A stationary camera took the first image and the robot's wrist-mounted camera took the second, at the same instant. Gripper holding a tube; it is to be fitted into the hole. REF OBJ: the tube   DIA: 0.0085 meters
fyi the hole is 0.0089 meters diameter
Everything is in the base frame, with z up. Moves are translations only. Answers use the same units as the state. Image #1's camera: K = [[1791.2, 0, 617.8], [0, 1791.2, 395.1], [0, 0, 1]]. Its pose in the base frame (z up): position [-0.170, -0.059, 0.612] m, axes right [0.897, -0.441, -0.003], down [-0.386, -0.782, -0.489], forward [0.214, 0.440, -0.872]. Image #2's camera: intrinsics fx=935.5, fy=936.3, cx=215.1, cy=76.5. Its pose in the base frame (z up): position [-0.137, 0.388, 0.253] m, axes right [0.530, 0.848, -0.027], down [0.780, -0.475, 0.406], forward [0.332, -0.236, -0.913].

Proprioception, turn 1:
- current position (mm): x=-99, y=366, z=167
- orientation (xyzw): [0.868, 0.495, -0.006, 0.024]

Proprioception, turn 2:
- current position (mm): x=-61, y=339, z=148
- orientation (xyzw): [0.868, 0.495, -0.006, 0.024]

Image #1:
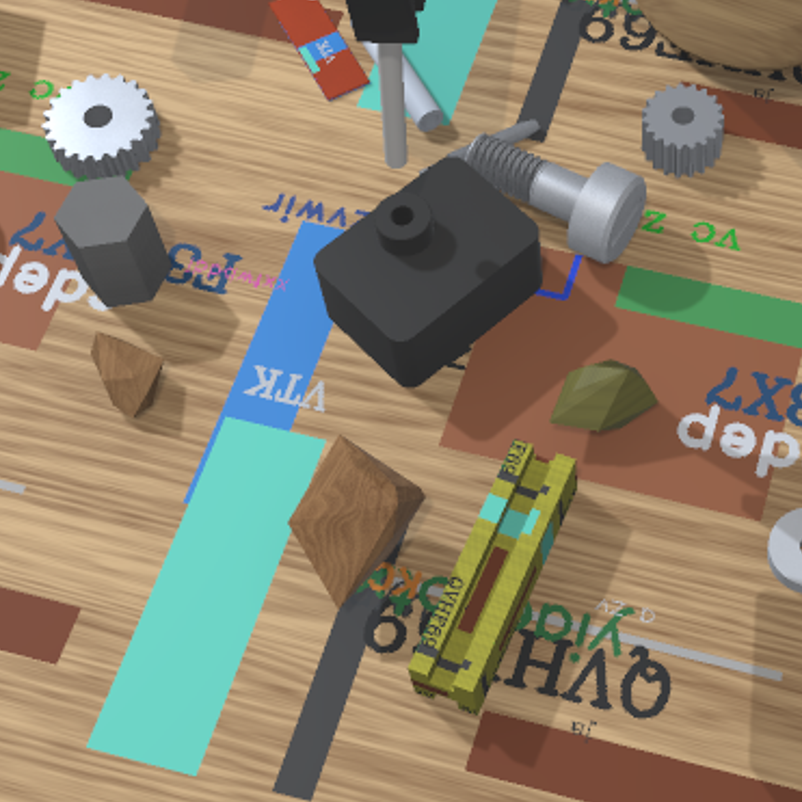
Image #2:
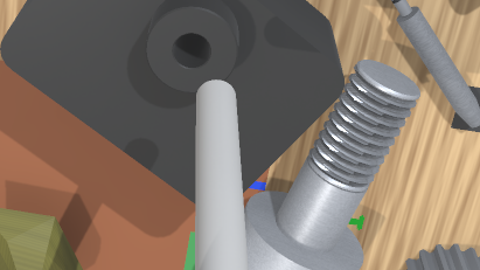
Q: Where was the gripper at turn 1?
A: x=-99, y=366, z=167

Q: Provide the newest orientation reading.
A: [0.868, 0.495, -0.006, 0.024]

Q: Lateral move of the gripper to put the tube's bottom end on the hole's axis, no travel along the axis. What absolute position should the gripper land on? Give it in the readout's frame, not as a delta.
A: x=-64, y=333, z=148

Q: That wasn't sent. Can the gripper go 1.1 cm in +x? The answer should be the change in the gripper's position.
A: x=11, y=0, z=0
